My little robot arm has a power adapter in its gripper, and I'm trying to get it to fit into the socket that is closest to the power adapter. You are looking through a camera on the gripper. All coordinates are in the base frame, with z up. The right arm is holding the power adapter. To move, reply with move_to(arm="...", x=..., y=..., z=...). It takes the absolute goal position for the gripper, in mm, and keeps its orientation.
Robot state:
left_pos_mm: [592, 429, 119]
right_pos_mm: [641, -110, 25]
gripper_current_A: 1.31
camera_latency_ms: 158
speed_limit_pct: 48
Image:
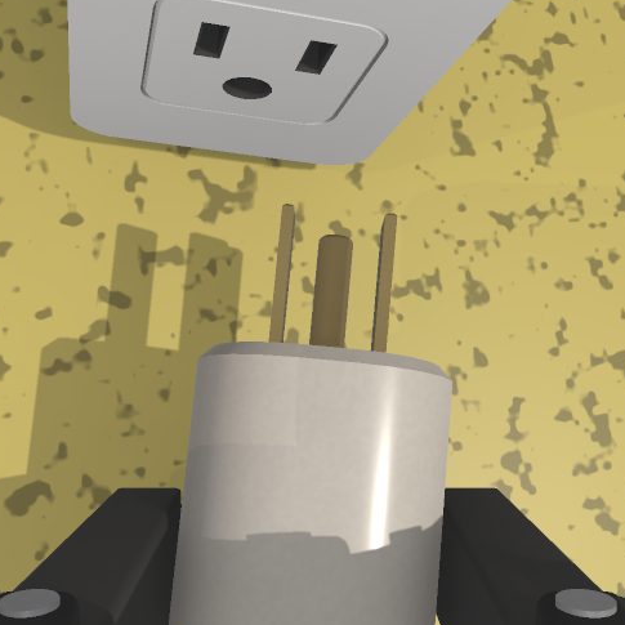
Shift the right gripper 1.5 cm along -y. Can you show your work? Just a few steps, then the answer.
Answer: Now at [641, -110, 25]
Move by [0, -15, 0]
x: 641 + 0 = 641
y: -110 - 15 = -125
z: 25 + 0 = 25
Answer: move_to(arm="right", x=641, y=-125, z=25)
